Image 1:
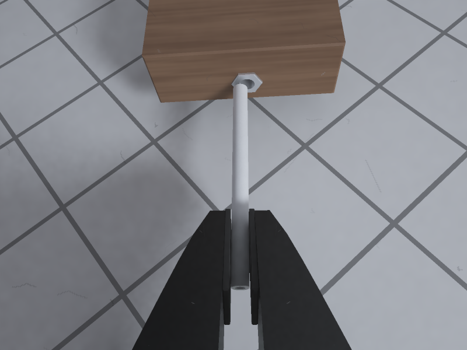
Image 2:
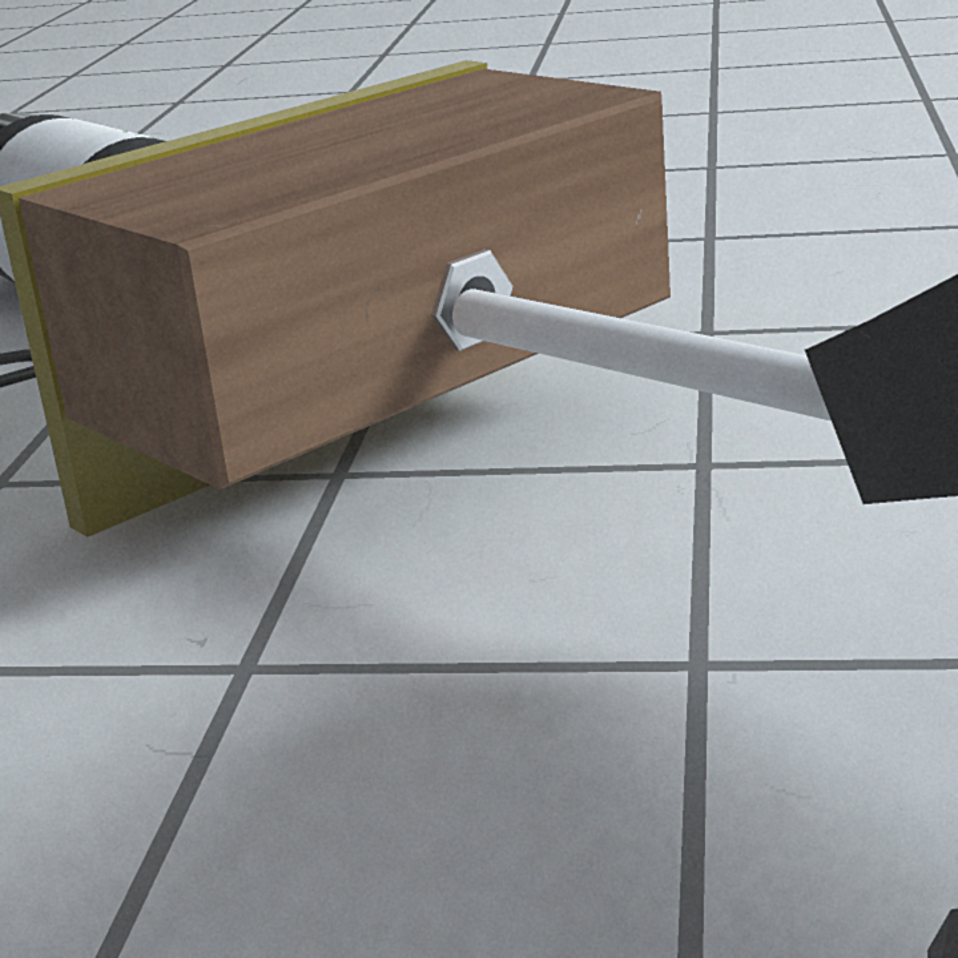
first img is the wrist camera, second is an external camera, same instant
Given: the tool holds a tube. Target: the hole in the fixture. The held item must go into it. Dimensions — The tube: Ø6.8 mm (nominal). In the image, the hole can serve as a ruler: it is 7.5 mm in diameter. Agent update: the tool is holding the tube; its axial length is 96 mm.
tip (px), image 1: (240, 88)
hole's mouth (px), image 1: (246, 84)
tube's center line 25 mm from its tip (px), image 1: (240, 130)
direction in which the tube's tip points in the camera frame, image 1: [0.01, -0.86, 0.50]
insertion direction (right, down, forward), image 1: [-0.01, -0.89, 0.46]
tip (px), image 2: (470, 313)
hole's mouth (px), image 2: (477, 301)
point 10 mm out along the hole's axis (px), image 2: (524, 314)
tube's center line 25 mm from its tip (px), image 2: (594, 339)
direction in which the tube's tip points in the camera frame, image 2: [-0.66, -0.22, 0.72]
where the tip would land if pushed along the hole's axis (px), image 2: (460, 310)
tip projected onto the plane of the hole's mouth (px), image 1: (240, 85)

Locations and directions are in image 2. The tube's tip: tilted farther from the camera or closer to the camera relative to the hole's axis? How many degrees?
2.0° farther

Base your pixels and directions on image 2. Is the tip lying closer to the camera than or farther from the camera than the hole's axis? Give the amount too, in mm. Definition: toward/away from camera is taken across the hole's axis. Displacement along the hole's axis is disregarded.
3 mm closer

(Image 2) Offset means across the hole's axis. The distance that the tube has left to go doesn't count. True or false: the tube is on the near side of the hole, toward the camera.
True

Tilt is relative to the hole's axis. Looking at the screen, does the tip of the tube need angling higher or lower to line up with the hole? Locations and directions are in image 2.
Higher

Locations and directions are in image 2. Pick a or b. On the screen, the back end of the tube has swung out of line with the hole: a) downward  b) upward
b
